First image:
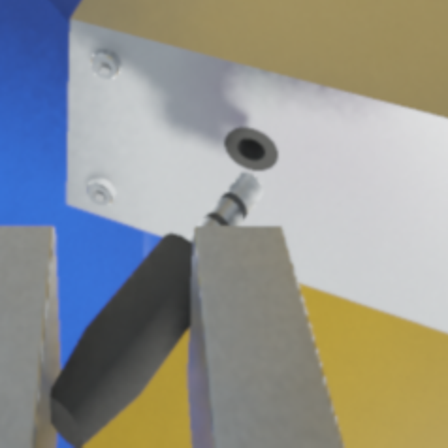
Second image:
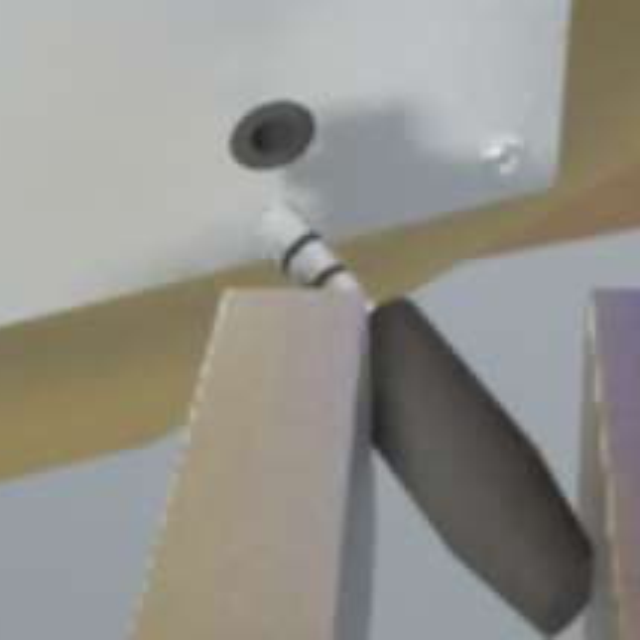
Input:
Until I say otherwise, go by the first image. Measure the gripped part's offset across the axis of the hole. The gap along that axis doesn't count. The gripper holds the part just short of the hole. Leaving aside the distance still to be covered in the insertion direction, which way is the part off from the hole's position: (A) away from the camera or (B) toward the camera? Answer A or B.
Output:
B

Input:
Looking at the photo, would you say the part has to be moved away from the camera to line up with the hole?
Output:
Yes

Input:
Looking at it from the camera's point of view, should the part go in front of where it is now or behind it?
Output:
behind

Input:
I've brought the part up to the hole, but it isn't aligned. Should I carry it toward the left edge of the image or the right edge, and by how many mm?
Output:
The left edge, 1.1 mm

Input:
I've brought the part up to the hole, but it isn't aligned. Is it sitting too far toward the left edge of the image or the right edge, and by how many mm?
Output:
The right edge, 1.1 mm

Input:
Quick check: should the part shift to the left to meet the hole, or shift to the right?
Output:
It should shift to the left.

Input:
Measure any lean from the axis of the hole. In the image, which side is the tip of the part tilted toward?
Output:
Right
